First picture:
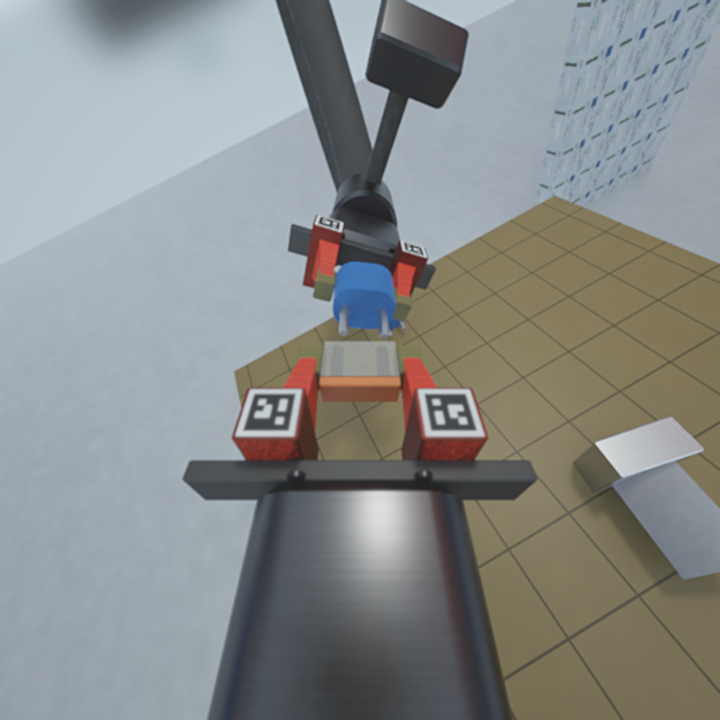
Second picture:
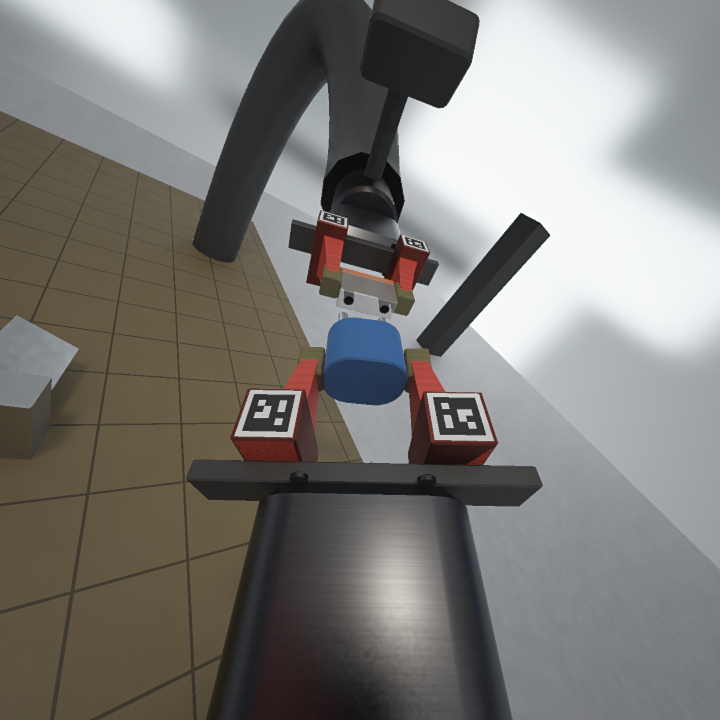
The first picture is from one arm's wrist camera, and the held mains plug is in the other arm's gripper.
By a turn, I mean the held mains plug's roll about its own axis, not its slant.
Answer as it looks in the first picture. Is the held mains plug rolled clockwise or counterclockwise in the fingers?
counterclockwise
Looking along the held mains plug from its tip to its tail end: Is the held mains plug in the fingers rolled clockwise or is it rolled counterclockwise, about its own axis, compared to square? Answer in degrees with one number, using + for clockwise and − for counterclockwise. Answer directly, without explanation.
-9.4
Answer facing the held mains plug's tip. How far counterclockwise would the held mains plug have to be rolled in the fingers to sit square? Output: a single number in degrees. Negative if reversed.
-9.4
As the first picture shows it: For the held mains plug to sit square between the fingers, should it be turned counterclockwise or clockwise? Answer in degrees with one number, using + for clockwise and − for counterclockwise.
9.4
